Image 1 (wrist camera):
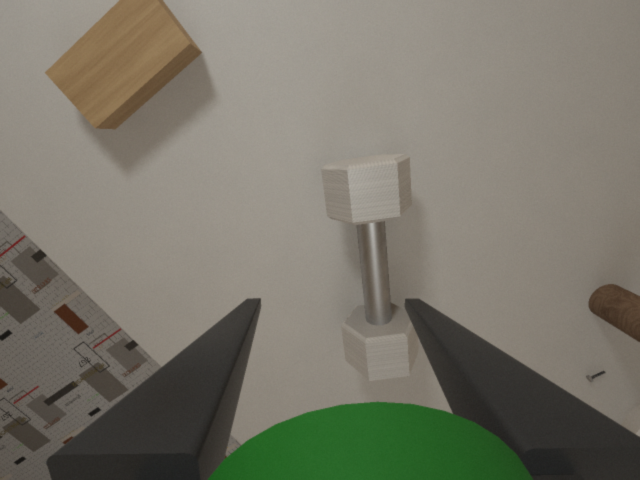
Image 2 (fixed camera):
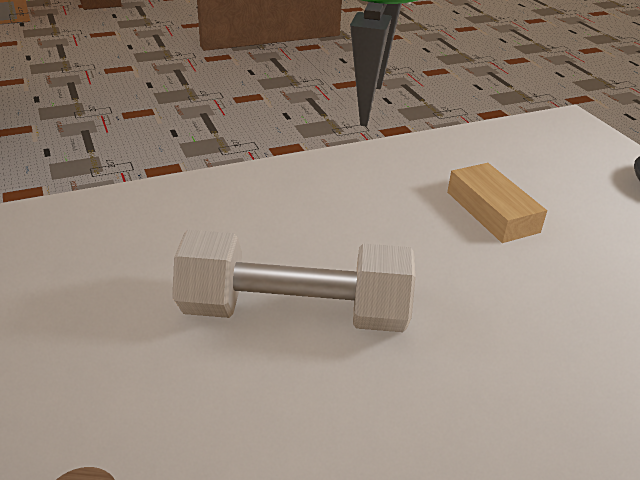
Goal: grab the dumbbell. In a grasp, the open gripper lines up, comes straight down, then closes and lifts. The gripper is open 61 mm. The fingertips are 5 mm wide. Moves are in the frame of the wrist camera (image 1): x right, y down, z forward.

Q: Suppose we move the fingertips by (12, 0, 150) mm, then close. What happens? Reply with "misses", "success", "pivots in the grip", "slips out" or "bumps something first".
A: bumps something first

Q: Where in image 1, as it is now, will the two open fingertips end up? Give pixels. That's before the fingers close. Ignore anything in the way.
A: (305, 269) and (374, 269)

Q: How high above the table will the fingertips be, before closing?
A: 30 mm

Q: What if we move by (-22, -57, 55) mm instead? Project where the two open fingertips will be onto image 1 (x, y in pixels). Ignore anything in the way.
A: (241, 187) and (344, 188)

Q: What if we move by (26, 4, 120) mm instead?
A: (322, 278) and (398, 279)

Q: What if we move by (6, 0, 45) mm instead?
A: (286, 287) and (394, 287)

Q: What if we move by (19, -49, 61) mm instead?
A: (310, 203) and (409, 203)
